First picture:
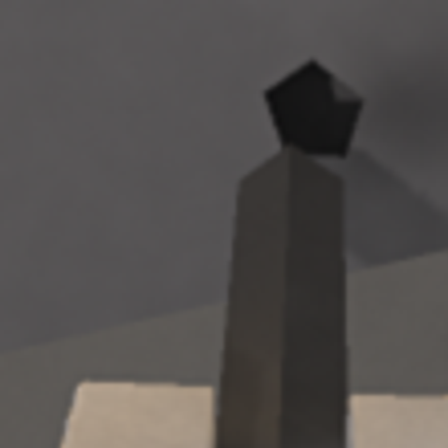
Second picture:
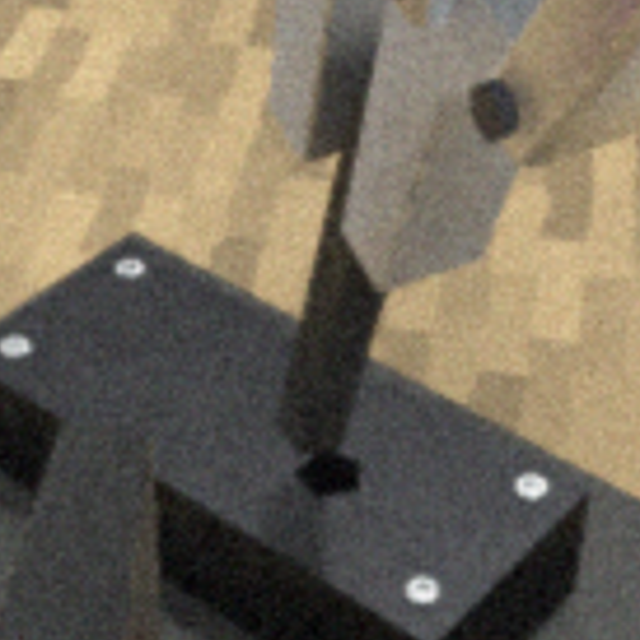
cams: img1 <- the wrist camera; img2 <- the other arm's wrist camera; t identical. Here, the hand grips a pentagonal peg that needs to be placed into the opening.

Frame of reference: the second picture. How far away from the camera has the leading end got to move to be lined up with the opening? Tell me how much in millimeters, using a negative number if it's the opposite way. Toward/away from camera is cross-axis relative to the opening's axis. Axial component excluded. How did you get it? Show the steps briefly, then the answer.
The second picture: leading end at (311, 429), opening at (330, 474)
The first picture: leading end at (291, 193), opening at (313, 112)
Let g be the gap along the axis, d the offset away from the second picture's camera, and s the offset to the right in the second picture
s ≈ -2.4 mm
In the second picture it looks 5.4 mm out along the axis: 0.71 g + 0.7 d + 0.01 s = 5.4
In the first picture it looks 3.3 mm across the axis (right is positive): -0.98 d - 0.18 s = 3.3
Solving: g = 10.5 mm, d = -2.9 mm
=> +2.9

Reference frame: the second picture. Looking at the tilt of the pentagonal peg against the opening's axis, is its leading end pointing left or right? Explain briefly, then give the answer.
Leading end at (311, 429)
30 mm back along its center line: (350, 285)
If it were straight, that would be at (313, 233)
The difference has a component of 37.4 px right
At about 9.15 px/mm, that's 37.4 / 9.15 = 4.1 mm
Its back end leans asin(4.1 / 30) = 8° that way, so its leading end points left
=> Left

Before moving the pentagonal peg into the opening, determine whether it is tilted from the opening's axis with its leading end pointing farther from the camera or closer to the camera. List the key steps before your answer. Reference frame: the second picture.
Leading end at (311, 429)
30 mm back along its center line: (350, 285)
If it were straight, that would be at (313, 233)
The difference has a component of 42.1 px closer to the camera
At about 5.57 px/mm, that's 42.1 / 5.57 = 7.6 mm
Its back end leans asin(7.6 / 30) = 15° that way, so its leading end points farther from the camera
=> Farther

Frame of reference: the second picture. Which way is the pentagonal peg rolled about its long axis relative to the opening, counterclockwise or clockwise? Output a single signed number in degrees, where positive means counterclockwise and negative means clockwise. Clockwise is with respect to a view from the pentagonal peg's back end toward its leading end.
0

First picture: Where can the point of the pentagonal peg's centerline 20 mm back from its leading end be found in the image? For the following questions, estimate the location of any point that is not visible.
(288, 290)

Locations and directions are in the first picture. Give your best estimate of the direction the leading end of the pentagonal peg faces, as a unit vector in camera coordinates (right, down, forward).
[0.01, -0.46, 0.89]

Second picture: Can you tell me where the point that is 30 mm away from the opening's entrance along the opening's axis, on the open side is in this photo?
(333, 291)

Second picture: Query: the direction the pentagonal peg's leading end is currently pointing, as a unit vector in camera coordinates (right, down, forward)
[-0.13, 0.56, 0.82]

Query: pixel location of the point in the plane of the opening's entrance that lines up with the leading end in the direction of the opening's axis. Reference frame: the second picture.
(311, 490)

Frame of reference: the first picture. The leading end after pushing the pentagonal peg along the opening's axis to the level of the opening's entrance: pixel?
(327, 154)
